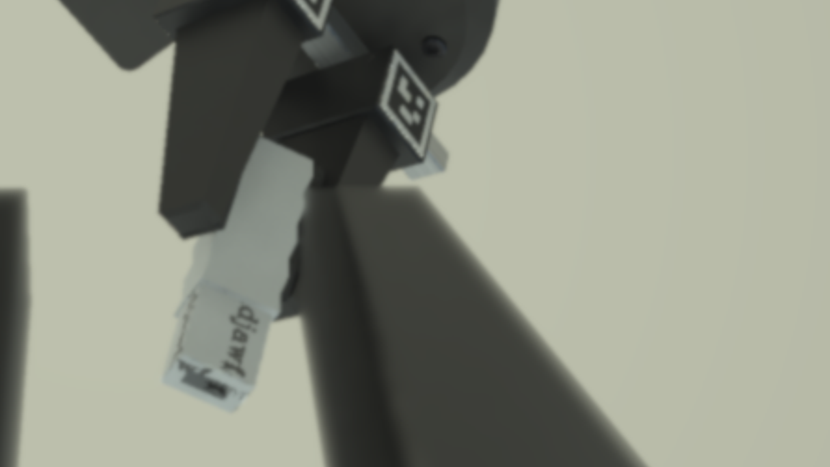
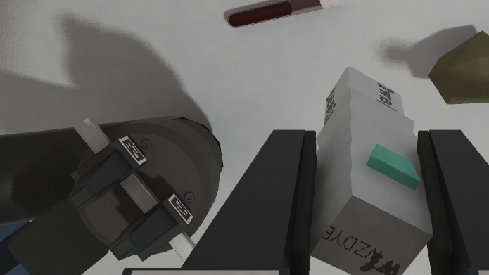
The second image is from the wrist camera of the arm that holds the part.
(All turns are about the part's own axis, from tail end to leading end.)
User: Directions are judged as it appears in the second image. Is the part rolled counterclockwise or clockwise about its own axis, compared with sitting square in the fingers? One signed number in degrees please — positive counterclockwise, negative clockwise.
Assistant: -31

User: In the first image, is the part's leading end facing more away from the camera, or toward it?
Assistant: Toward

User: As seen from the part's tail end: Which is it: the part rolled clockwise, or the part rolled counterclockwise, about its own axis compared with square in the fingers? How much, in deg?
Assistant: Clockwise, 31 degrees

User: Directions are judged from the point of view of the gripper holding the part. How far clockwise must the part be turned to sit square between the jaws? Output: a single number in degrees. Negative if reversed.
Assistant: -31

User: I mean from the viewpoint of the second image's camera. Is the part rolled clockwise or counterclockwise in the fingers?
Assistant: Clockwise
